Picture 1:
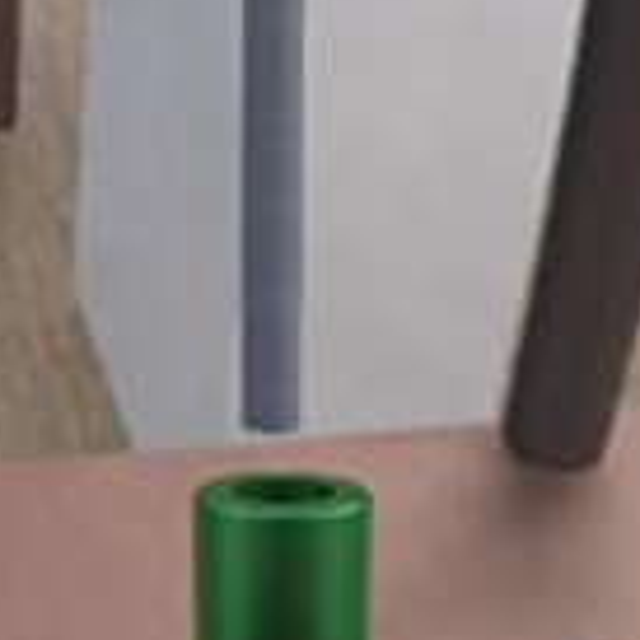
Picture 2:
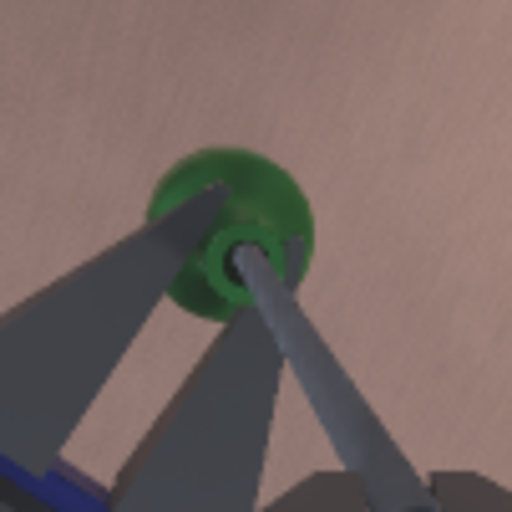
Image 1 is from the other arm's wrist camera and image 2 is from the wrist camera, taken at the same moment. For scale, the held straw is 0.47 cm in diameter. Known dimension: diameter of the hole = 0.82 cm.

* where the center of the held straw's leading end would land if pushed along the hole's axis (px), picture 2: (246, 254)
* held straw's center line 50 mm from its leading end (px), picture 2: (273, 299)
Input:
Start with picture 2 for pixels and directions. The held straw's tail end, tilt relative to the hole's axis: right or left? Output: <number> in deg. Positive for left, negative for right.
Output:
0
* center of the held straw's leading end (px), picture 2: (248, 257)
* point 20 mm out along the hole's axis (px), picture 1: (284, 229)
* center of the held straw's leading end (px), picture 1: (270, 427)
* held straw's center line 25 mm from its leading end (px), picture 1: (272, 100)
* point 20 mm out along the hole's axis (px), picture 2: (254, 278)
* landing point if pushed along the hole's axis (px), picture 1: (270, 486)
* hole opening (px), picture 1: (282, 490)
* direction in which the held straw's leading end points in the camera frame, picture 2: [-0.12, 0.03, 0.99]
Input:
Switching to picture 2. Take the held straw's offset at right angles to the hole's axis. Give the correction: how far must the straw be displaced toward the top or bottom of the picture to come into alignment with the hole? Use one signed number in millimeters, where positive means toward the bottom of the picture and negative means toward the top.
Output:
+1.5 mm
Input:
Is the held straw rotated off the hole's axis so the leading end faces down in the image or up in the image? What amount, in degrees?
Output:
0°
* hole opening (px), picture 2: (246, 263)
